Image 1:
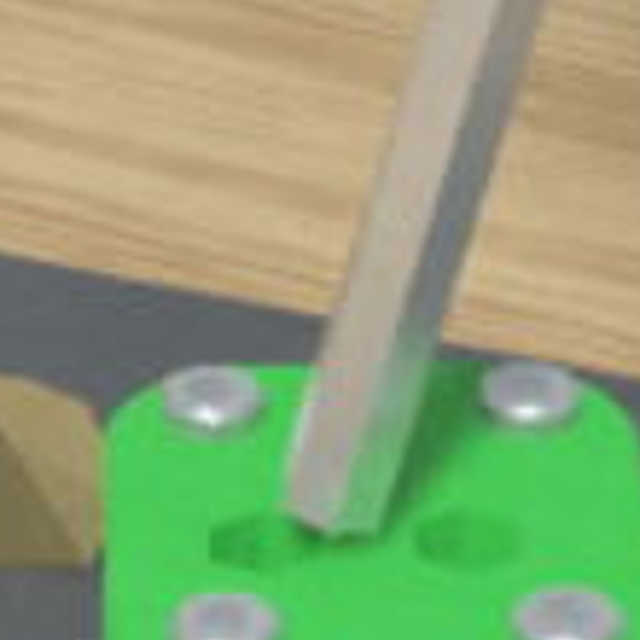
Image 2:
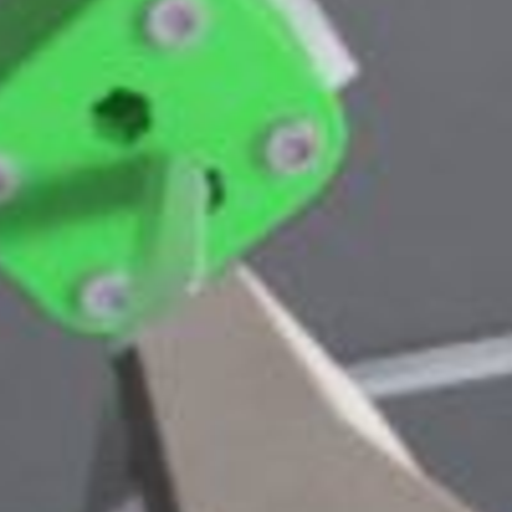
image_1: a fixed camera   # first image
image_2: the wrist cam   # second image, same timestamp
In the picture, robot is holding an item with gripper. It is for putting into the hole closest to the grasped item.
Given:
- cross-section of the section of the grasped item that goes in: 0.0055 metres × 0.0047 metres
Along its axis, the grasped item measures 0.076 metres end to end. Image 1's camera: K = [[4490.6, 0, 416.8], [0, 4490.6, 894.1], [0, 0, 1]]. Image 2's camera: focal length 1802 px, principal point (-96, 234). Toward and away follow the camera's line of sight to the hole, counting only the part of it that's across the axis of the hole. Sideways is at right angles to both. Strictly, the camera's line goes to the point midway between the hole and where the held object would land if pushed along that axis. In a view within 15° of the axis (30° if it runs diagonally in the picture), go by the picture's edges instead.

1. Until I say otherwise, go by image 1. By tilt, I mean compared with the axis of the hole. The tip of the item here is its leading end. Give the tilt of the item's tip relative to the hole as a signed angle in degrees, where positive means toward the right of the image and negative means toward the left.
-14°
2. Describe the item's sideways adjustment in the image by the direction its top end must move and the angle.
Left, 14°
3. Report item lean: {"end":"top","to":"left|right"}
{"end":"top","to":"right"}
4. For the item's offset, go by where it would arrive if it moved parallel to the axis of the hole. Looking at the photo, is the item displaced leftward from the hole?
No
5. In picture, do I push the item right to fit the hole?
No
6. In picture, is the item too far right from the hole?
Yes
